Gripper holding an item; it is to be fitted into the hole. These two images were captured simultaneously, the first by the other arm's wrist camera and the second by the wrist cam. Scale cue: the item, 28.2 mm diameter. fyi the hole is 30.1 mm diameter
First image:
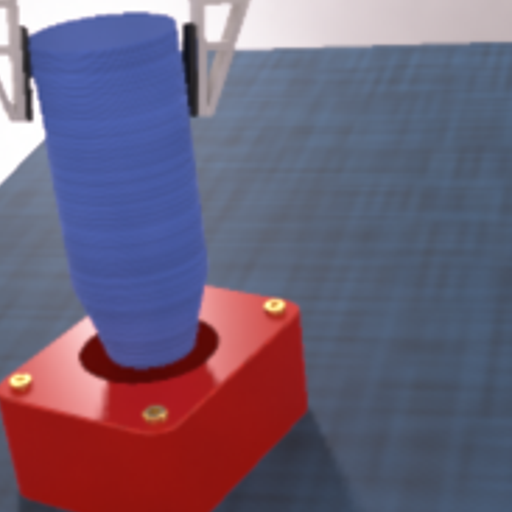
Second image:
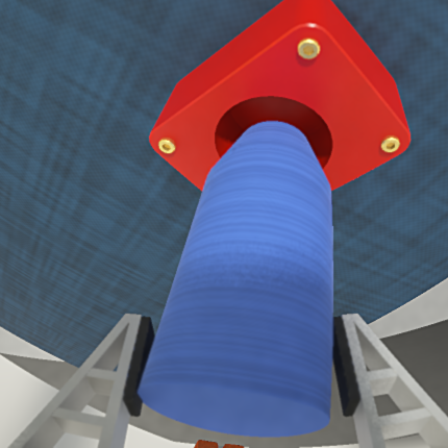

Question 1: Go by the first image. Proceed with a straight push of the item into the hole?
Not yet. Swing the item's back end 2.2° toward the camera, pivoting on its leading end. Shift the item 1.0 mm away from the camera. Then slide it straight in.
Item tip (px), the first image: [151, 347]
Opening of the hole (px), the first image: [149, 347]
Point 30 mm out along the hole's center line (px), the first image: [128, 216]
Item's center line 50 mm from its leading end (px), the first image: [115, 114]
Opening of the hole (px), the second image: [272, 145]
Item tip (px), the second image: [273, 150]
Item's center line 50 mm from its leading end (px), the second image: [247, 330]
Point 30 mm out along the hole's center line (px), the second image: [258, 240]
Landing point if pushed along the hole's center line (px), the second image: [274, 148]
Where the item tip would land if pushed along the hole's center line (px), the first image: [152, 349]
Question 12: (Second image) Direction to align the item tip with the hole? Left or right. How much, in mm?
Left, 0.4 mm
